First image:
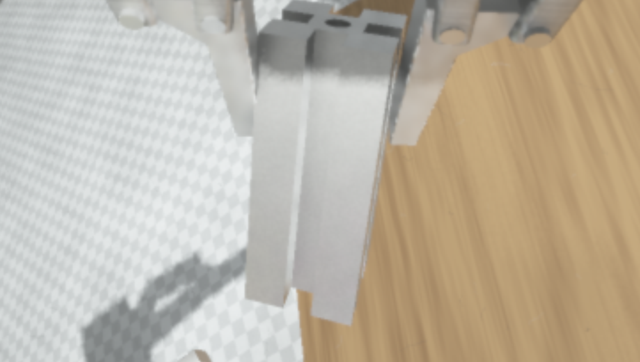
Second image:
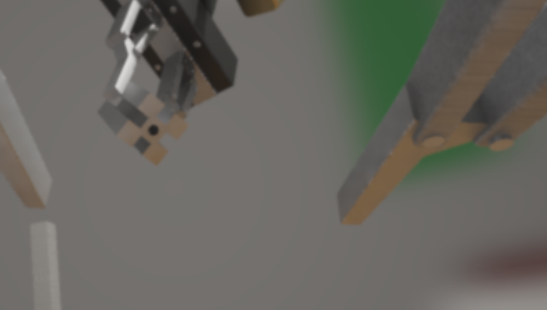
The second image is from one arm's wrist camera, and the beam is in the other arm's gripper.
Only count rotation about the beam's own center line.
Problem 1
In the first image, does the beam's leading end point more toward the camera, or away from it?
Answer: away
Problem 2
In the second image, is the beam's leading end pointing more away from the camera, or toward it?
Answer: toward
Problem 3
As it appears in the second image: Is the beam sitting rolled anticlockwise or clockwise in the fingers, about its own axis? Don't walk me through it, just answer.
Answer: anticlockwise
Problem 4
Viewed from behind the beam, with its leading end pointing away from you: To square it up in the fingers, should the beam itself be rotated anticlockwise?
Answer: yes
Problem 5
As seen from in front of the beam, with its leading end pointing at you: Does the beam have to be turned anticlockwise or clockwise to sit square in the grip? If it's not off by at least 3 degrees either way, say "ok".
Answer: clockwise
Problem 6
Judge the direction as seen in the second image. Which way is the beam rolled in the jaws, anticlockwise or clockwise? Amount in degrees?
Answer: anticlockwise, 11 degrees
